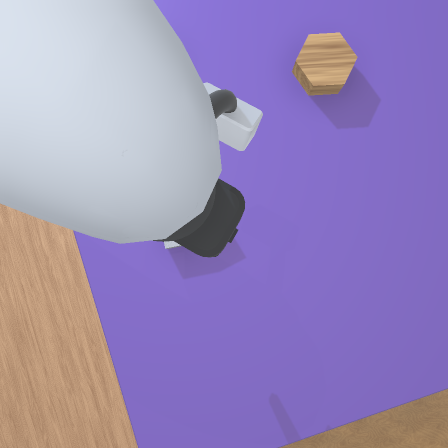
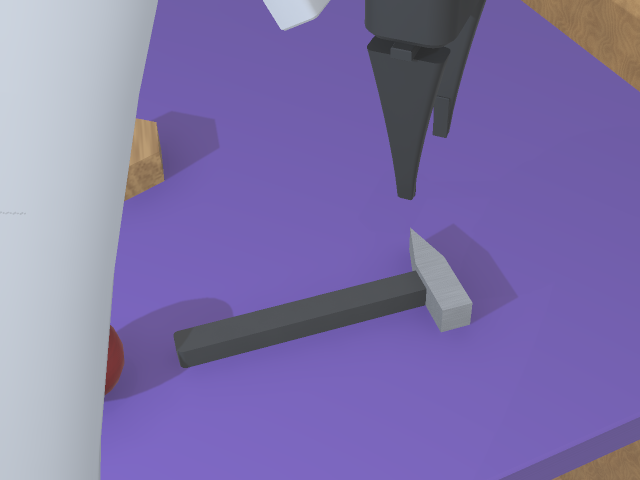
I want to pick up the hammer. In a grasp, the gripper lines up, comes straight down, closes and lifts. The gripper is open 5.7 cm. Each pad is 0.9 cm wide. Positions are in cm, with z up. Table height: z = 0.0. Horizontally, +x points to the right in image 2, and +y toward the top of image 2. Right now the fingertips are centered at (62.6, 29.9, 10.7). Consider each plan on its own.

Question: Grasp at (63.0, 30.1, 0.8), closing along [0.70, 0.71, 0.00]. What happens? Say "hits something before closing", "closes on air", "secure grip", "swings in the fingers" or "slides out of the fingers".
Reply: hits something before closing

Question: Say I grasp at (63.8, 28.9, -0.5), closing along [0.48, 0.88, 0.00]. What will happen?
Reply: A finger hits the table on the way in.

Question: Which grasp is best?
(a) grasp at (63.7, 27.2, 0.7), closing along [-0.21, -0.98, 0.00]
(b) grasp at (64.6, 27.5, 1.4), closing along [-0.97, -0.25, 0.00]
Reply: (b)
